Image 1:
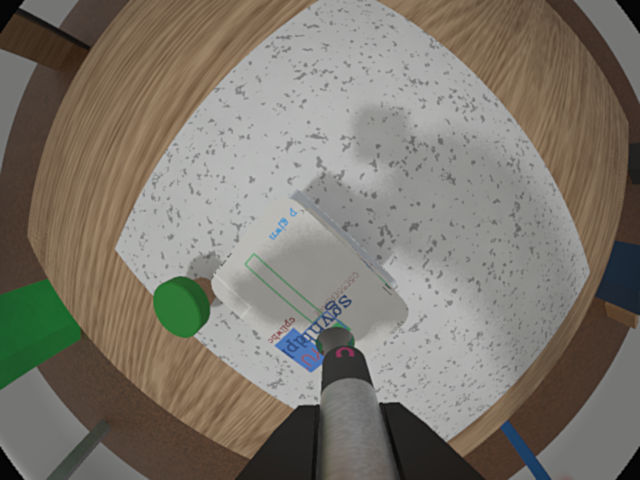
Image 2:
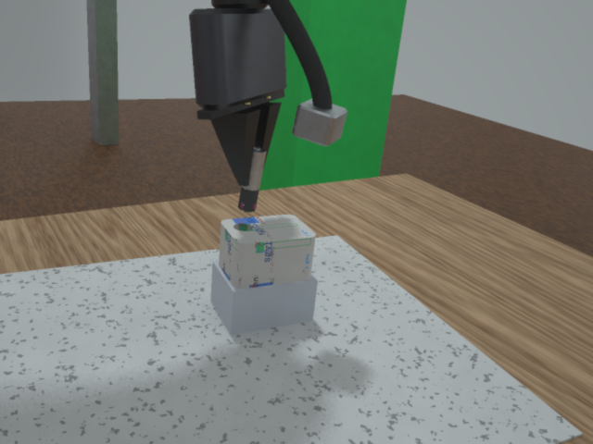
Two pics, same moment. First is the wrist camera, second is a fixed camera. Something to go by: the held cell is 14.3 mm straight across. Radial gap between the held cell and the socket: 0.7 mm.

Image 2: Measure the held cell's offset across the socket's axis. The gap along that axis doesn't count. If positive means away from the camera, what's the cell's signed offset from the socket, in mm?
-3 mm
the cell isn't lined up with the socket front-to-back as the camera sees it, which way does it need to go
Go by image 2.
back, away from the camera
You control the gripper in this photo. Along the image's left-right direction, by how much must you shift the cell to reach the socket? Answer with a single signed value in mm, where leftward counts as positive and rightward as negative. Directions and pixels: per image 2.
+2 mm
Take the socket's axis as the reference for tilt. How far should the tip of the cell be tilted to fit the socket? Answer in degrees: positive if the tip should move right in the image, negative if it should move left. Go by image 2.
+5°
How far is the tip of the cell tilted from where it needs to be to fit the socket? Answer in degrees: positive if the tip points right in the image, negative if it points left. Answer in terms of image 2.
-5°
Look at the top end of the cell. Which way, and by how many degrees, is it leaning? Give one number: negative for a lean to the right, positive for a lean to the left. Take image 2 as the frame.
-5°
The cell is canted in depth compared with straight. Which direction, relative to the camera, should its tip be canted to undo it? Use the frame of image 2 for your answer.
Toward the camera
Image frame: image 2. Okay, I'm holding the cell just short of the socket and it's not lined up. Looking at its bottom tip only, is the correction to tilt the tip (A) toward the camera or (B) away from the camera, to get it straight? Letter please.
A
